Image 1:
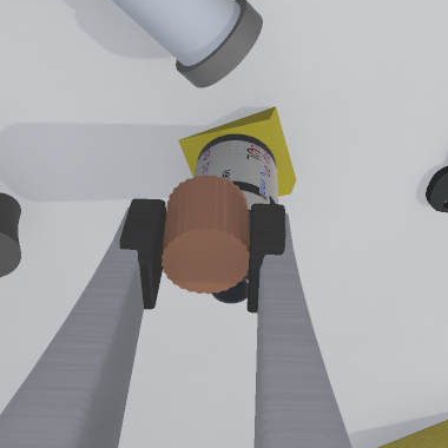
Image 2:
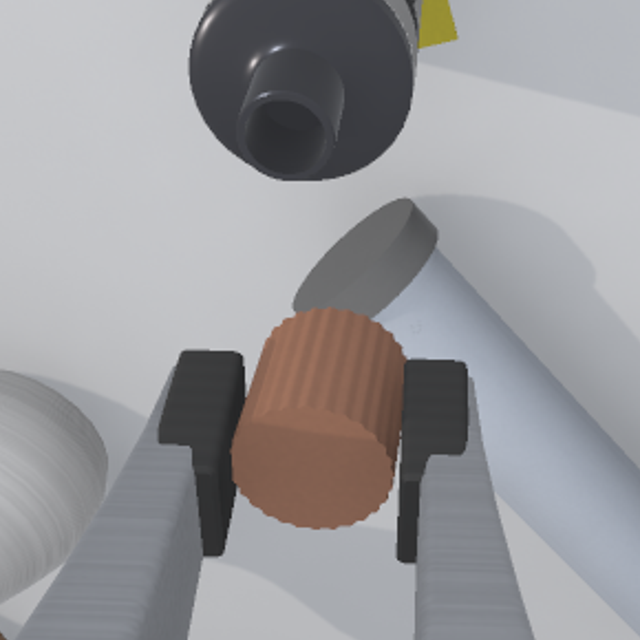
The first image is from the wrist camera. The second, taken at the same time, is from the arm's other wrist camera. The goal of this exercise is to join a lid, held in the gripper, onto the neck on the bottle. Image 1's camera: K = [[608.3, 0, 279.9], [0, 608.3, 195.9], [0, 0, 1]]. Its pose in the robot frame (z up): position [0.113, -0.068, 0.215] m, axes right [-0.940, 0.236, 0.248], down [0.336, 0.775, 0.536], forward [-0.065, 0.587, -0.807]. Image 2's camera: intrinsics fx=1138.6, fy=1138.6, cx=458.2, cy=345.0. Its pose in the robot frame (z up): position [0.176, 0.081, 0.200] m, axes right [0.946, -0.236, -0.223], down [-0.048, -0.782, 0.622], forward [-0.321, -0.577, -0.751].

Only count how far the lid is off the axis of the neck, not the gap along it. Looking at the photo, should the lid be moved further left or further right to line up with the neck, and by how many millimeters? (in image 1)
Further right, 6.6 mm

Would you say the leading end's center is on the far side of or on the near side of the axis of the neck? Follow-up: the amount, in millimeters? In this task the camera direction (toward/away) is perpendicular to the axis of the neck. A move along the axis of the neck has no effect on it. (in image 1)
27.2 mm to the near side

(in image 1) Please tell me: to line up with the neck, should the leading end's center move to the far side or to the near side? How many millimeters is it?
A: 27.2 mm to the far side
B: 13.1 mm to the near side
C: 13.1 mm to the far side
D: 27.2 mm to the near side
A

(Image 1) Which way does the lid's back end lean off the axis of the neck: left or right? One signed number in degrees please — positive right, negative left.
3
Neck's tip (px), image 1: (230, 289)
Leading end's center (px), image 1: (207, 207)
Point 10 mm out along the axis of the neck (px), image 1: (229, 320)
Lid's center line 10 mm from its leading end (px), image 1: (206, 237)
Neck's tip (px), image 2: (285, 137)
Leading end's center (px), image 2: (335, 368)
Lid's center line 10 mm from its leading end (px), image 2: (321, 425)
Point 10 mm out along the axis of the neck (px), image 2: (271, 185)
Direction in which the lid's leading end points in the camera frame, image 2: [0.06, -0.59, 0.80]
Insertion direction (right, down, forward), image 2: [0.01, -0.60, 0.80]
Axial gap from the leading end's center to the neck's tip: 2.7 mm
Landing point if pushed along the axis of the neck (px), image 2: (337, 354)
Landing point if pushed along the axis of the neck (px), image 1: (208, 199)
